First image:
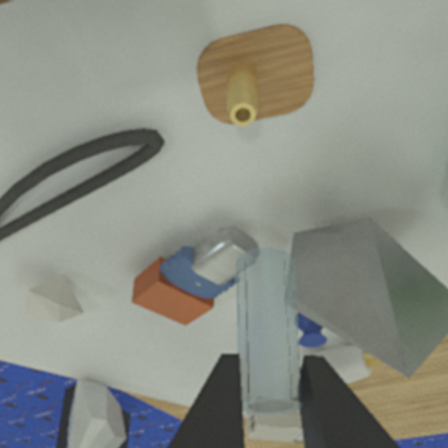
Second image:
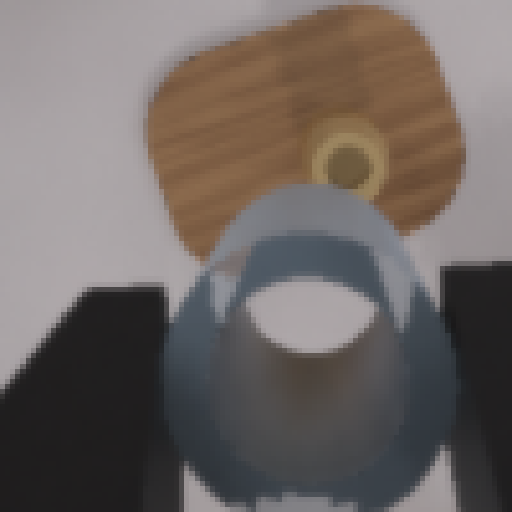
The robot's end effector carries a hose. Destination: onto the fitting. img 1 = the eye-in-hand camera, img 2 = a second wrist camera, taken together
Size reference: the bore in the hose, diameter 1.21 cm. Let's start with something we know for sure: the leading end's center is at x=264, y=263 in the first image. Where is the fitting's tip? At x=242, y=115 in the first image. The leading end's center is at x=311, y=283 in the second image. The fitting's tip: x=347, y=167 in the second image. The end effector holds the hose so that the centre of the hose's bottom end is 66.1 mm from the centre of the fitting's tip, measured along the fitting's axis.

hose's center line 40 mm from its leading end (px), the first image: x=269, y=387
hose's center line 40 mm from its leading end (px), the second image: x=308, y=365
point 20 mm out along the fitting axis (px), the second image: x=356, y=193
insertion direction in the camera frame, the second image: [0.04, -0.04, 1.00]
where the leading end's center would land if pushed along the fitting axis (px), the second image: x=296, y=169
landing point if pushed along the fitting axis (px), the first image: x=260, y=116
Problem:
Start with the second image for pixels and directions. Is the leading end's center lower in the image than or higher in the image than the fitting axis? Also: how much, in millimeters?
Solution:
lower, 0.3 mm
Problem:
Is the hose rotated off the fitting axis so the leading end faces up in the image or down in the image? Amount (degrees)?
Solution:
down, 5°
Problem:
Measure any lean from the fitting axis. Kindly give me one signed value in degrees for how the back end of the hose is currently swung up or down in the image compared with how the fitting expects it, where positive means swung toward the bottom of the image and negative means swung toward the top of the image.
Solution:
-5°
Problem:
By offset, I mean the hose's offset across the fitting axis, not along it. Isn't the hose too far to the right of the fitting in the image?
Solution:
No
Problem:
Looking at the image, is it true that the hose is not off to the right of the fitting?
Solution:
Yes
